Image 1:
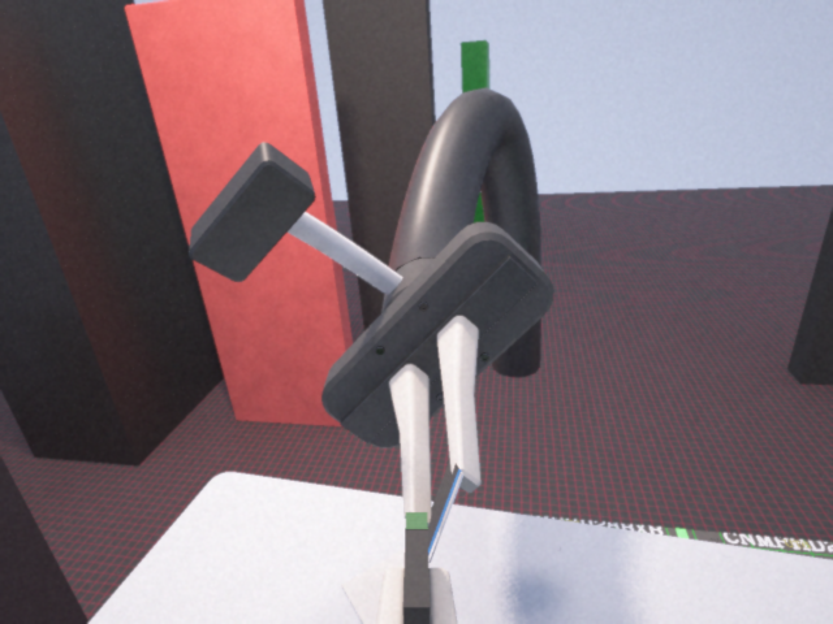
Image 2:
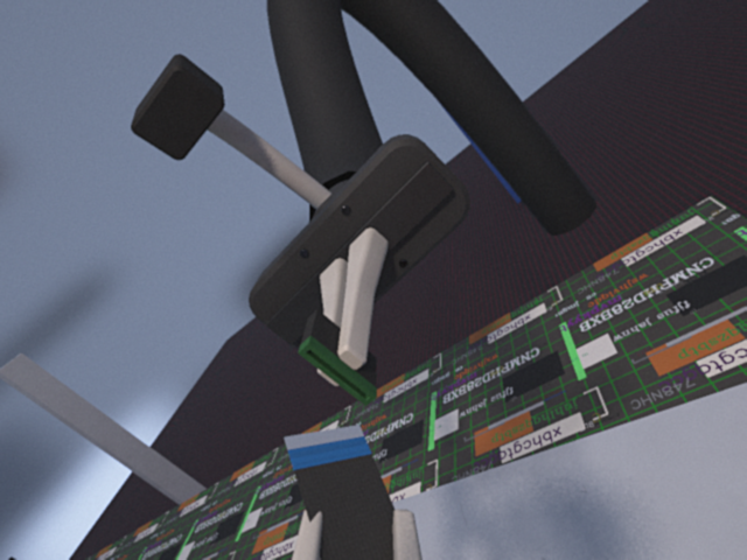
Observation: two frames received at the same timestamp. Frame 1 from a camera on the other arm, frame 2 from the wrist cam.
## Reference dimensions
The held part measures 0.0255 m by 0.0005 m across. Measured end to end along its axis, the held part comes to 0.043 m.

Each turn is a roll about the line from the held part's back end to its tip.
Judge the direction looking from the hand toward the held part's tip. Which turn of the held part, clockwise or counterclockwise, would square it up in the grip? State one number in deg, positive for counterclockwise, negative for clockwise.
25
